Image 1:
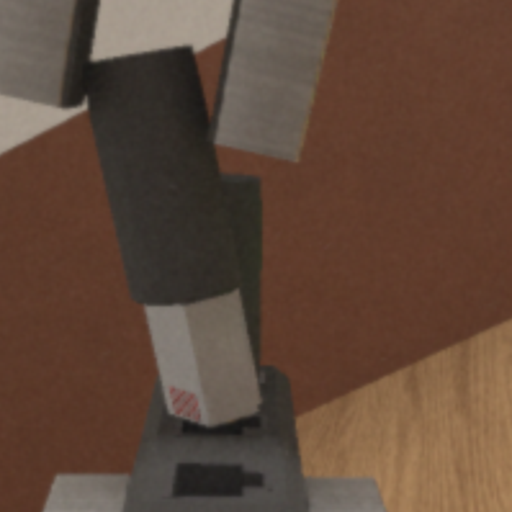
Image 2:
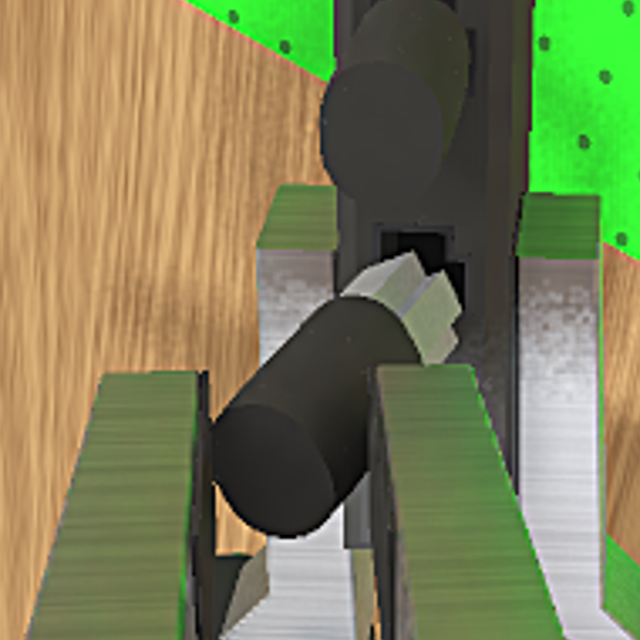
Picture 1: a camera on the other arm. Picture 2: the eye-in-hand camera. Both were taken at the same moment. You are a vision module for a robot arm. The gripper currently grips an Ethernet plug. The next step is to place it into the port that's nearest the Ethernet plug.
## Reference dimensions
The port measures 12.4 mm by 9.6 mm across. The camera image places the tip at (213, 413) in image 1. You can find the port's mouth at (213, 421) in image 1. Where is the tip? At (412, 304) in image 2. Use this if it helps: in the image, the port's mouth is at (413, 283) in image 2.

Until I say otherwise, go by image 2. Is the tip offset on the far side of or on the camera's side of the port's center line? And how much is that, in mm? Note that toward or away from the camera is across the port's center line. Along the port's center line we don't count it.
Far side, 2 mm
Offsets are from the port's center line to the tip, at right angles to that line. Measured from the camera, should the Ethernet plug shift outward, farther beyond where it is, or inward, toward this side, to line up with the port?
Inward
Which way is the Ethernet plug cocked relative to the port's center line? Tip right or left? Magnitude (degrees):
Right, 11°
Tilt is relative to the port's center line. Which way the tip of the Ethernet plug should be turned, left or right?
It should be turned to the left.
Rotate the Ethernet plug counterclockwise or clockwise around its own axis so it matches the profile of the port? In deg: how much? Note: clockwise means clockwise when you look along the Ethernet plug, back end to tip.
Clockwise, 27°
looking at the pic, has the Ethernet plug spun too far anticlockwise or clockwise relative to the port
anticlockwise
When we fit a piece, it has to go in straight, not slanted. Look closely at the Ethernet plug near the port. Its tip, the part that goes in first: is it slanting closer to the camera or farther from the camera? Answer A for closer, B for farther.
A
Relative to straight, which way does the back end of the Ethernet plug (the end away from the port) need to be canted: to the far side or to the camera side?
Camera side
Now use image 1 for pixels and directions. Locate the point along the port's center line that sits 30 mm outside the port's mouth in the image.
(214, 173)
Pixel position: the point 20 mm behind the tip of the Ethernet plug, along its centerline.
(178, 251)
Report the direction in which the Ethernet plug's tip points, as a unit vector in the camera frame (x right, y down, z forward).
[0.16, 0.93, 0.34]
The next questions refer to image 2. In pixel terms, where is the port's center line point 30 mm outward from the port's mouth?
(379, 393)
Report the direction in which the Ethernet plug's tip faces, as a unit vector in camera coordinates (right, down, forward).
[0.24, -0.44, 0.87]
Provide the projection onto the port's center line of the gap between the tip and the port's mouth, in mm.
1 mm
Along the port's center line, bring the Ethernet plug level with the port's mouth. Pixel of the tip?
(413, 299)
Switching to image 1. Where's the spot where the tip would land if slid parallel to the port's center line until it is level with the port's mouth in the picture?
(213, 425)
